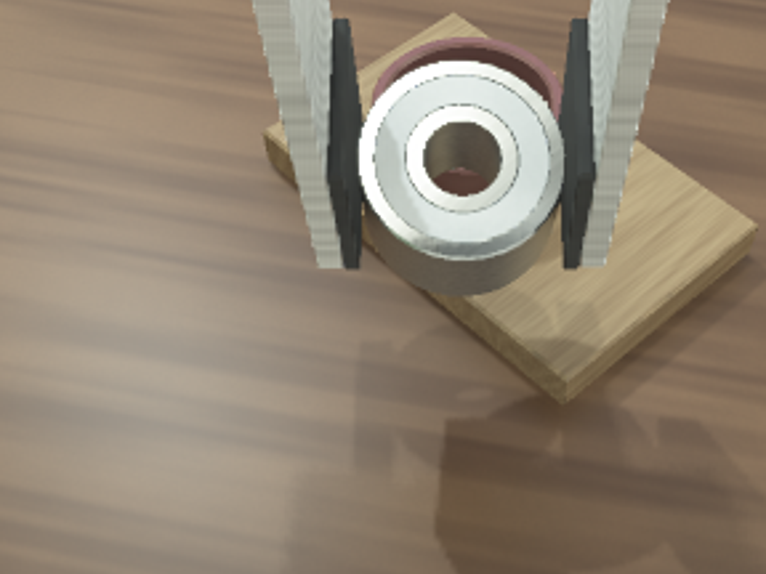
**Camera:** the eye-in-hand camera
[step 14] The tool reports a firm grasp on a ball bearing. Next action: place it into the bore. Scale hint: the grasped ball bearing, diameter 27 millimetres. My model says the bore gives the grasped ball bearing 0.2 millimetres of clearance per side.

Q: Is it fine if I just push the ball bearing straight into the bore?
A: Not yet. Tilt the ball bearing's rear end 18.6° away from the viewer, pivoting on its lower end. Move the ball bearing 1.3 mm to the right and 32.5 mm away from the viewer. Then push it straight in.
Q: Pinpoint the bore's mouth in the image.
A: (468, 100)
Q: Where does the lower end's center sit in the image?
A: (459, 203)
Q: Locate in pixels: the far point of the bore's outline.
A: (468, 44)
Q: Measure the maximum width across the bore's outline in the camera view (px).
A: 166
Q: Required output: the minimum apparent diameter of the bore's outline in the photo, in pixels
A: 116
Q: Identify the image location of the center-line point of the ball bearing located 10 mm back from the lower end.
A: (462, 164)
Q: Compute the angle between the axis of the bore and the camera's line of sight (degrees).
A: 52.0
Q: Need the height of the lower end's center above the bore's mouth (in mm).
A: 9.2
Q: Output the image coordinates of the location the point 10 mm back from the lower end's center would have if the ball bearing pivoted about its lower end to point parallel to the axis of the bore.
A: (459, 143)
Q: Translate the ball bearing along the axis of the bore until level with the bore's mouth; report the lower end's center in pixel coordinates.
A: (460, 252)
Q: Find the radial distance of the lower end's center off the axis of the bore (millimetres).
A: 32.5
